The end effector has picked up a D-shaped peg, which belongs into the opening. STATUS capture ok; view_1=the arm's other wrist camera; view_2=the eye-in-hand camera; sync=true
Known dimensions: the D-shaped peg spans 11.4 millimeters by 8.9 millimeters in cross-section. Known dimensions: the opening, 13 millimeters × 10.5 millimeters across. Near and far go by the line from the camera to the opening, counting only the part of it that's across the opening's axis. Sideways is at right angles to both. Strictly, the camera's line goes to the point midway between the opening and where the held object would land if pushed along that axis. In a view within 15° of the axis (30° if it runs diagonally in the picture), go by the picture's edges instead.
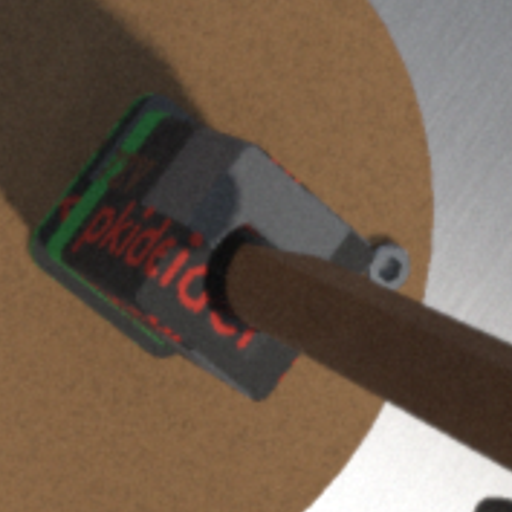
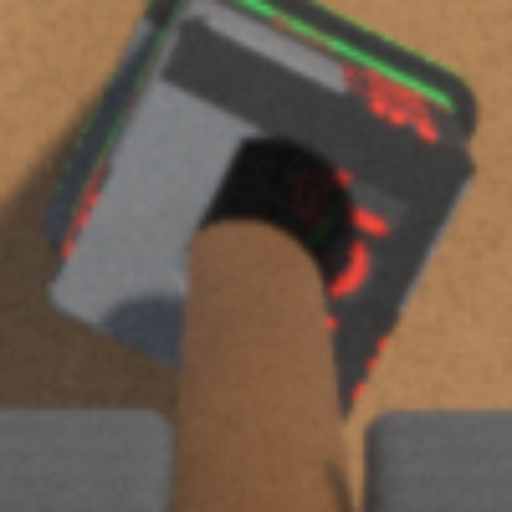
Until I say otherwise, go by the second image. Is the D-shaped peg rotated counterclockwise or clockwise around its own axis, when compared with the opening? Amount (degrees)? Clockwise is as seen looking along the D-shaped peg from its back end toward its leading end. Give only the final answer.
Counterclockwise, 26.8°

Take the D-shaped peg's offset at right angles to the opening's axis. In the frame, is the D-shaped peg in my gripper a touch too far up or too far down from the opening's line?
down

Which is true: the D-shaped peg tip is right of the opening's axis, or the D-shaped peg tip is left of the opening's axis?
Left

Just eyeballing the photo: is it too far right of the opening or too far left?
It's too far left.
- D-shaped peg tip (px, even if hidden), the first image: (271, 277)
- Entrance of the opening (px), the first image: (256, 276)
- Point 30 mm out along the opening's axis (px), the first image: (395, 342)
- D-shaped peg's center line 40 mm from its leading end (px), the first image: (478, 380)
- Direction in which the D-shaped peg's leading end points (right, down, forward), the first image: [-0.27, -0.29, 0.92]
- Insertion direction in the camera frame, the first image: [-0.28, -0.28, 0.92]
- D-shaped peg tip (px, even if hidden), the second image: (238, 303)
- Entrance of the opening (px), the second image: (260, 231)
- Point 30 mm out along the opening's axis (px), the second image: (261, 319)
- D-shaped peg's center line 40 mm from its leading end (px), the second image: (240, 453)
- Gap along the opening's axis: 9 mm
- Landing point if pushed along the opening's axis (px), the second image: (239, 278)
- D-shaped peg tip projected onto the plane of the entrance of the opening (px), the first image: (234, 259)
